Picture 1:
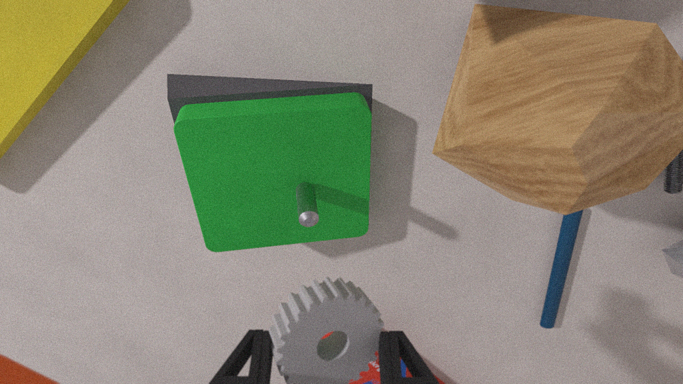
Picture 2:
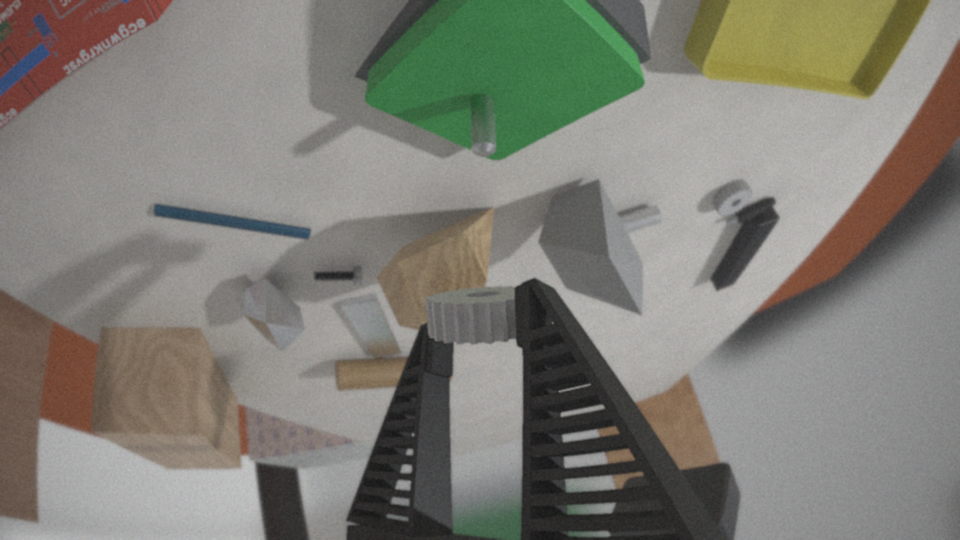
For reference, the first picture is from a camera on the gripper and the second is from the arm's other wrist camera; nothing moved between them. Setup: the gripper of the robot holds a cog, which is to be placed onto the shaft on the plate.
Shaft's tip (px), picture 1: (309, 222)
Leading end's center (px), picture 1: (321, 325)
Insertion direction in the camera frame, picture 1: [-0.14, -0.58, 0.80]
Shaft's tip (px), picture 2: (483, 154)
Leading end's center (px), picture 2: (483, 294)
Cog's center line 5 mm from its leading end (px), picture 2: (484, 312)
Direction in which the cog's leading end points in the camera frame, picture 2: [-0.07, -0.99, -0.08]
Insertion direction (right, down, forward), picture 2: [-0.03, -0.96, 0.29]
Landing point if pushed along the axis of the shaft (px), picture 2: (479, 151)
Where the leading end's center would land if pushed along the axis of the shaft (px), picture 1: (309, 226)

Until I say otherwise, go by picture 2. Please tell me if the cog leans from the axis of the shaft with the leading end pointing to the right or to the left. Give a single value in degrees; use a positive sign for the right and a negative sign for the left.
-2

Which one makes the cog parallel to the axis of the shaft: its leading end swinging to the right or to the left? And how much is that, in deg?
2° right

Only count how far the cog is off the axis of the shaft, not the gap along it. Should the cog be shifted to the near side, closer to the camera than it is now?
No

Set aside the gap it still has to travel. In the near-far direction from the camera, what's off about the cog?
It's too near the camera.

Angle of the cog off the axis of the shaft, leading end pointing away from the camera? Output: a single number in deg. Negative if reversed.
-21

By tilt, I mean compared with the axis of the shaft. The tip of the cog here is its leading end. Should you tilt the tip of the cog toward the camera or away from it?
away

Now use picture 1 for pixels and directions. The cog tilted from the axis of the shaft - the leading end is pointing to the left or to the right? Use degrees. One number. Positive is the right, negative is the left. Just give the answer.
-14

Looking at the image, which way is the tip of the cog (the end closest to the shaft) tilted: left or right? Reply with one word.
left
